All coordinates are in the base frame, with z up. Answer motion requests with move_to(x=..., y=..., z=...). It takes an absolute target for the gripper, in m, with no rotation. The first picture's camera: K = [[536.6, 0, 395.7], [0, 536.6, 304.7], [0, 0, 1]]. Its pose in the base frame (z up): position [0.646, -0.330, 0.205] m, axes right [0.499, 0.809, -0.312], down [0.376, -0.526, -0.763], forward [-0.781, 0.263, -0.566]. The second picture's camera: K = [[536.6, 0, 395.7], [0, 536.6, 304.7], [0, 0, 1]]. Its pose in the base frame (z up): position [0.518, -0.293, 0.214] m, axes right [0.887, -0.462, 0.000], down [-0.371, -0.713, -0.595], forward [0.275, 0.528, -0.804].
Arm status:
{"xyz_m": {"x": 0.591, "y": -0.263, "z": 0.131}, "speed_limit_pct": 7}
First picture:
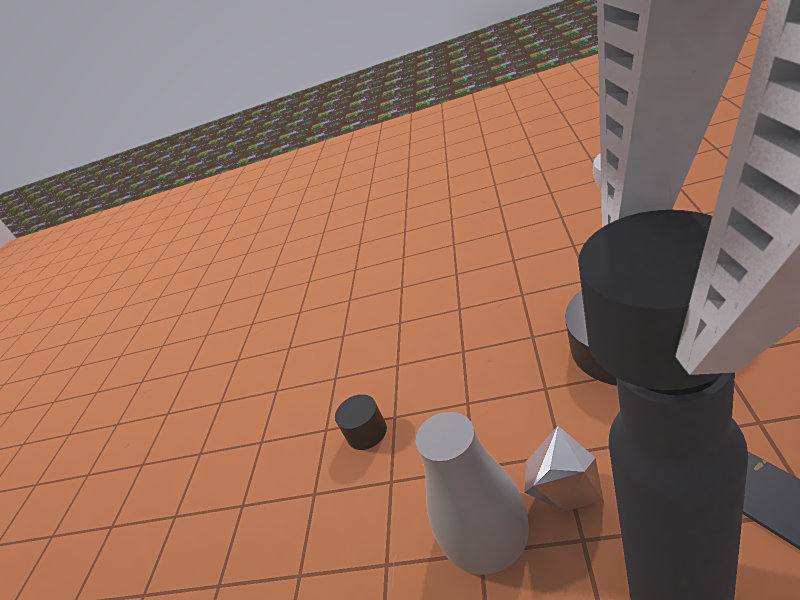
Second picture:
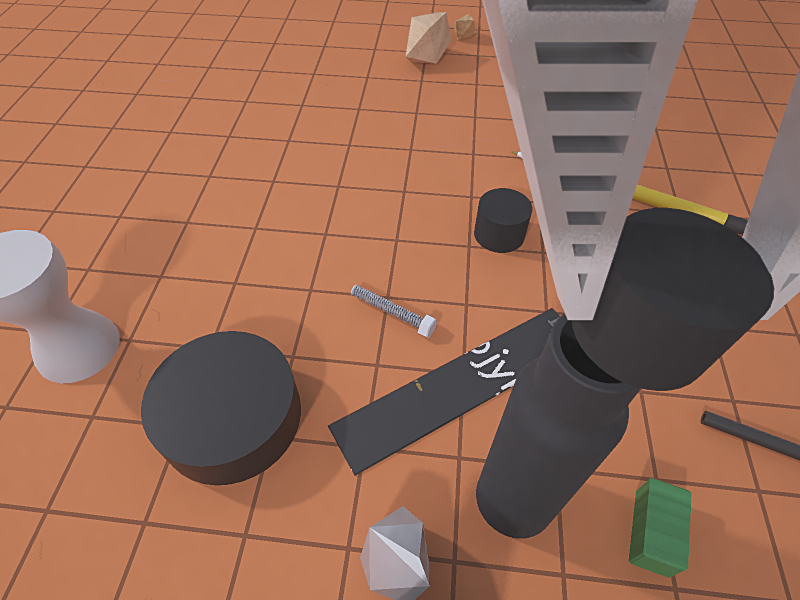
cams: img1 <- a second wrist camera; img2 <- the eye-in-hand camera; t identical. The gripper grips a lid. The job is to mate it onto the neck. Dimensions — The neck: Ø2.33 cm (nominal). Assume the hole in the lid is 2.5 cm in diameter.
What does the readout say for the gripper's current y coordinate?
-0.263
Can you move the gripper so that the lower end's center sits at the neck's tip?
move_to(x=0.590, y=-0.258, z=0.120)
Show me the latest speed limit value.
7%
